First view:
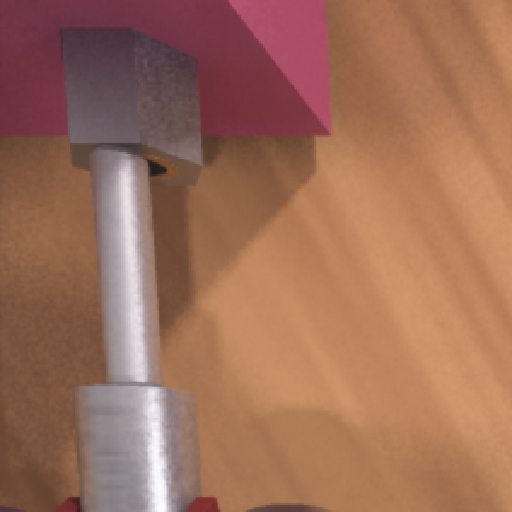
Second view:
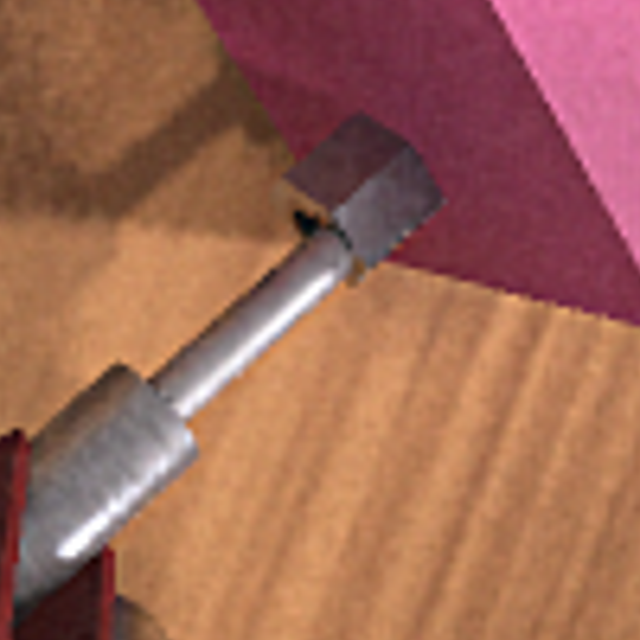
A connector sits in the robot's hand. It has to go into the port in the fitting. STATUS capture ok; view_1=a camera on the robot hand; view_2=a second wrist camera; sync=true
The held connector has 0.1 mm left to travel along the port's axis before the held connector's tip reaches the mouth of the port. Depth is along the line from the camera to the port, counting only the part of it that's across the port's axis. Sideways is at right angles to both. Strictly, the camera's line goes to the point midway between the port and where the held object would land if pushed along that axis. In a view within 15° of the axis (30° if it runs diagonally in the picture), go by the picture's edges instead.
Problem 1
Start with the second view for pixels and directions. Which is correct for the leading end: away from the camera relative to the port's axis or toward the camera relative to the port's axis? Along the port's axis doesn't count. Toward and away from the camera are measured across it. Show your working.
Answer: The second view: leading end at [341, 244], port at [316, 233]
The first view: leading end at [118, 152], port at [137, 165]
Let g be the gap along the axis, d the offset away from the second view's camera, and s the offset downward in the second view
s ≈ 1.7 mm
In the second view it looks -0.8 mm out along the axis: 0.94 g + 0.34 d = -0.8
In the first view it looks -1.2 mm across the axis (right is positive): 0.8 d + 0.6 s = -1.2
Solving: g = 0.2 mm, d = -2.8 mm
Final answer: toward
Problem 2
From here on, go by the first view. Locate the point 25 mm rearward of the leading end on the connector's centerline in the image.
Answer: [141, 481]
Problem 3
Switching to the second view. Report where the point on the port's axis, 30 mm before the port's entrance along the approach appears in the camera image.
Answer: [6, 510]
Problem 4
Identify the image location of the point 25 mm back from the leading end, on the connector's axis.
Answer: [80, 478]
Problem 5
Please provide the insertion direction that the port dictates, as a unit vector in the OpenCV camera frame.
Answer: [0.74, -0.62, 0.27]
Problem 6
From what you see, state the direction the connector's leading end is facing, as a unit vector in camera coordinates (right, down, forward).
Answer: [0.74, -0.62, 0.27]
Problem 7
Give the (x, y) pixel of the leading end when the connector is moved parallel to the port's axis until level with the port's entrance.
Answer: [342, 243]
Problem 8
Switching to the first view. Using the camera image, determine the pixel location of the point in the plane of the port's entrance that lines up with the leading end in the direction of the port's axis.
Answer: [118, 150]
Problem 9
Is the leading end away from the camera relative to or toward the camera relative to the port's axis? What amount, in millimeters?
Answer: toward, 3.0 mm
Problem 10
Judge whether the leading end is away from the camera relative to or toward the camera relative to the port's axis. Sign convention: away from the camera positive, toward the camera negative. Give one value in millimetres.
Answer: -3.0
